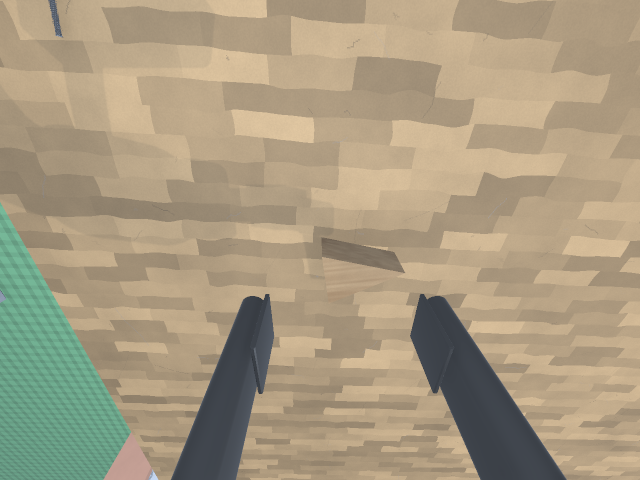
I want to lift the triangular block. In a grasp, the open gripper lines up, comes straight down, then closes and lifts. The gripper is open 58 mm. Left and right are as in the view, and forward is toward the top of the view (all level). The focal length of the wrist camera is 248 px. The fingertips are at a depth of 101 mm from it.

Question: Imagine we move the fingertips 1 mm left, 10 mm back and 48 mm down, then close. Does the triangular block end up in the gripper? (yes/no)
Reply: no
